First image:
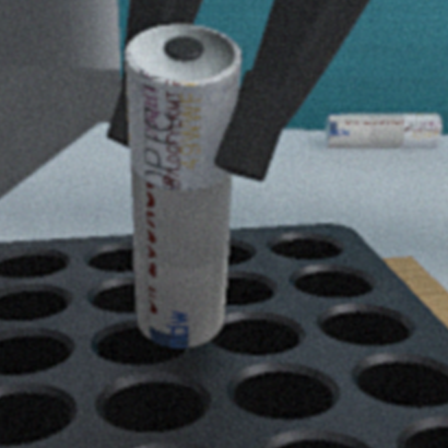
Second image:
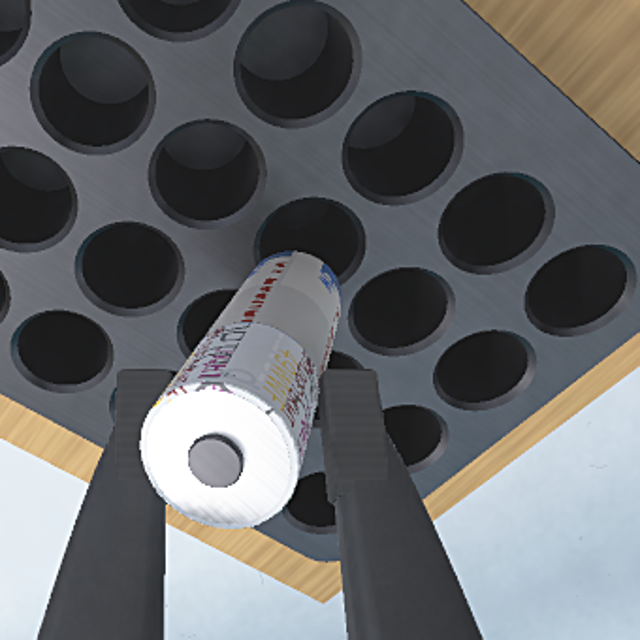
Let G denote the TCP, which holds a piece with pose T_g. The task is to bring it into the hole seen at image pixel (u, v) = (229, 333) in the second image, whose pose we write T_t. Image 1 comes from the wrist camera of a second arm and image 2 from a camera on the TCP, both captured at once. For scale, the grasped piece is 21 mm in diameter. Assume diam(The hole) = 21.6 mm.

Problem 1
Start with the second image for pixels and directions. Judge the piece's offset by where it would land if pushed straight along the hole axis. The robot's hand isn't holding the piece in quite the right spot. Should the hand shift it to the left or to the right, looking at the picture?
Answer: It should shift it to the left.
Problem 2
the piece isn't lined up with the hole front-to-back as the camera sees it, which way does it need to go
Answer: back, away from the camera
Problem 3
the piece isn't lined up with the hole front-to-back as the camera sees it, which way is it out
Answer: forward, toward the camera
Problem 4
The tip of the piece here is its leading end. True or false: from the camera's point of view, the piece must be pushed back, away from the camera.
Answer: True
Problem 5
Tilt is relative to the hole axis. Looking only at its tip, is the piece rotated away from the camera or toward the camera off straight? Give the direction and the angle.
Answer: Away from the camera, 17°
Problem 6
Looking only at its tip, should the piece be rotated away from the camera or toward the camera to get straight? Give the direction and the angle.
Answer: Toward the camera, 17°
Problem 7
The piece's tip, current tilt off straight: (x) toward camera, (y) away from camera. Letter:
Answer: y
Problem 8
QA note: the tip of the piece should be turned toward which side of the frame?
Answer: Left
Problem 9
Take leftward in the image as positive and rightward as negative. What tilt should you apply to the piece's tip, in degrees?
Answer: 13°
